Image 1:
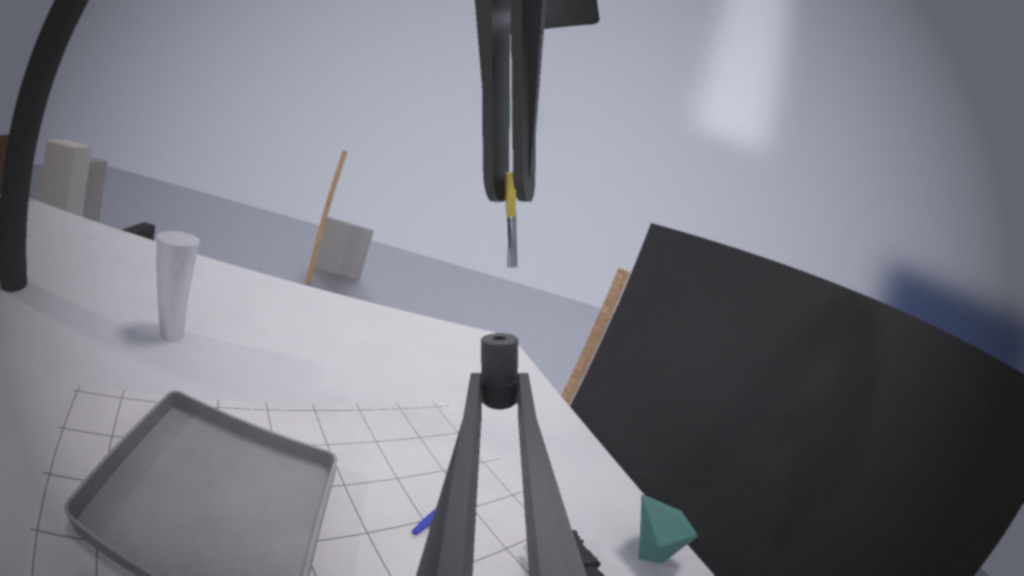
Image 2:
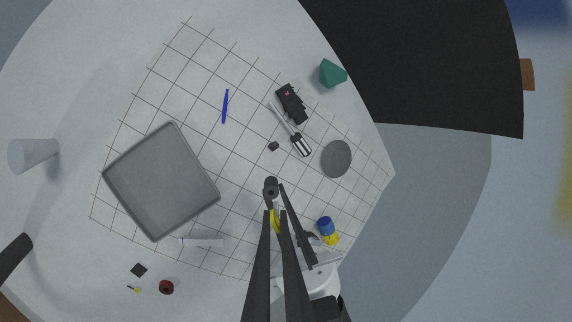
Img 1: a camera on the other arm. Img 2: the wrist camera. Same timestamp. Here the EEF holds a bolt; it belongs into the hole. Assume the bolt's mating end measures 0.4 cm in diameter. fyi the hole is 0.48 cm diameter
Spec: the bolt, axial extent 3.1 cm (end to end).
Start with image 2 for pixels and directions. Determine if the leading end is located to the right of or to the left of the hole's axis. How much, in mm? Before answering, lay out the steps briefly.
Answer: Leading end at (275, 203), hole at (271, 192)
Gap along the axis ≈ 23.3 mm
Pushed straight in, it lands at (275, 189)
Its miss has a component of 4.5 px right
Scale that way ≈ 1.25 px/mm
Offset = 4.5 / 1.25 = 3.6 mm
Final answer: right, 3.6 mm
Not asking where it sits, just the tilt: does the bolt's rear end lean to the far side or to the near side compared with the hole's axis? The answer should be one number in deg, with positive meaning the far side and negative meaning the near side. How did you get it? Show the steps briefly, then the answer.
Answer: Leading end at (275, 203)
30 mm back along its center line: (275, 227)
If it were straight, that would be at (276, 226)
The difference has a component of 0.5 px to the far side
At about 1.45 px/mm, that's 0.5 / 1.45 = 0.3 mm
Its rear end leans asin(0.3 / 30) = 1° that way, so its leading end points to the near side
Final answer: 1
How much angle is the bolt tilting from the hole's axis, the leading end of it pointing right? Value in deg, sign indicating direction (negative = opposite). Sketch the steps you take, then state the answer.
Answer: Leading end at (275, 203)
30 mm back along its center line: (275, 227)
If it were straight, that would be at (276, 226)
The difference has a component of 1.5 px left
At about 1.77 px/mm, that's 1.5 / 1.77 = 0.8 mm
Its rear end leans asin(0.8 / 30) = 2° that way, so its leading end points right
Final answer: 2
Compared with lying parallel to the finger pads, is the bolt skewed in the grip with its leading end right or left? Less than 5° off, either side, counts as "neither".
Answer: neither
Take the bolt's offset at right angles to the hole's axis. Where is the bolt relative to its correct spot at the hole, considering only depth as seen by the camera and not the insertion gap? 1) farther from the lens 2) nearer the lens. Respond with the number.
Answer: 2
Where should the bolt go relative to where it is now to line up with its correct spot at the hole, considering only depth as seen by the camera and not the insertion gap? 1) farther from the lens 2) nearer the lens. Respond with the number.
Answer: 1
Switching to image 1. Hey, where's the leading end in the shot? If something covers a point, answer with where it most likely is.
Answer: (512, 267)
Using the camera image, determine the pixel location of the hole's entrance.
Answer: (499, 338)
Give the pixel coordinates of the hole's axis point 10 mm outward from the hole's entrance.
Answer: (499, 308)
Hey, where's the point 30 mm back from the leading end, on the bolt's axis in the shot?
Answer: (509, 173)
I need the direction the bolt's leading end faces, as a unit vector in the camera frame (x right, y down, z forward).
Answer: [0.03, 0.98, 0.17]
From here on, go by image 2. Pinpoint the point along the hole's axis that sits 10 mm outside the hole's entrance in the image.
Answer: (270, 198)
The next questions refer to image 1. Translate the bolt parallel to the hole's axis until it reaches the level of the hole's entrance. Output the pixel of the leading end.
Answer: (512, 336)
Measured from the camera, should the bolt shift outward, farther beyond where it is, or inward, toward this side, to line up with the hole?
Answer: Inward
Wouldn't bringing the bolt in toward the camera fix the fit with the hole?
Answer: Yes
